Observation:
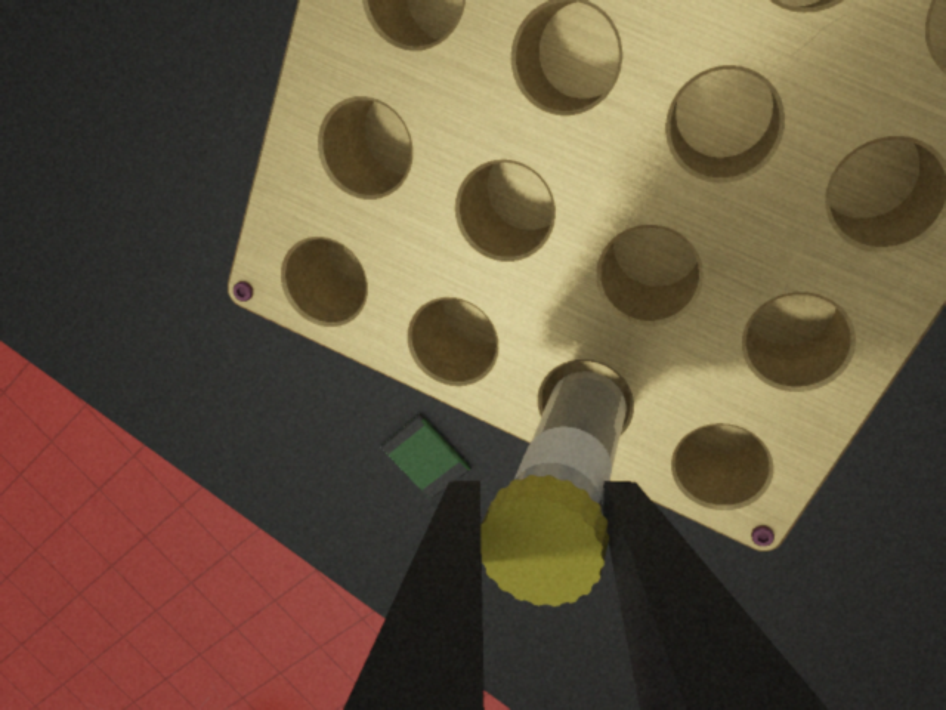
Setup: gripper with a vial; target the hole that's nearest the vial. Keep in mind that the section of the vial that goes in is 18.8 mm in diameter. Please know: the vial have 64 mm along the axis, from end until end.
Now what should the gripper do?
It's lined up and straight, so guide it straight in.
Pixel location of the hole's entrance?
(585, 404)
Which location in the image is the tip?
(588, 404)
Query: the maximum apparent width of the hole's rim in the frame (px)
91 px
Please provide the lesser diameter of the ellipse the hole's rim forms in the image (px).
80 px
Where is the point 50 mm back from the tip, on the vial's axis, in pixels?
(552, 512)
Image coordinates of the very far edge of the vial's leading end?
(578, 433)
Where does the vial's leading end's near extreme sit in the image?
(597, 375)
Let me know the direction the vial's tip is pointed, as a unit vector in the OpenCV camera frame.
[0.26, -0.37, 0.89]
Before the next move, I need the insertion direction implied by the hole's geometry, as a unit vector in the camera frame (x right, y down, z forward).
[0.26, -0.37, 0.89]
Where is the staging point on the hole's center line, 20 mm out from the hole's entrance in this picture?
(572, 441)
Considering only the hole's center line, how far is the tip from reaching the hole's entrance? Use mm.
2 mm
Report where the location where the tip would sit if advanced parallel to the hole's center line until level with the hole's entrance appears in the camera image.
(589, 401)
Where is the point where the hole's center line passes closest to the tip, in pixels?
(584, 407)
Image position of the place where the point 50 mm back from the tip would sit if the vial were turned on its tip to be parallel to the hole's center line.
(552, 512)
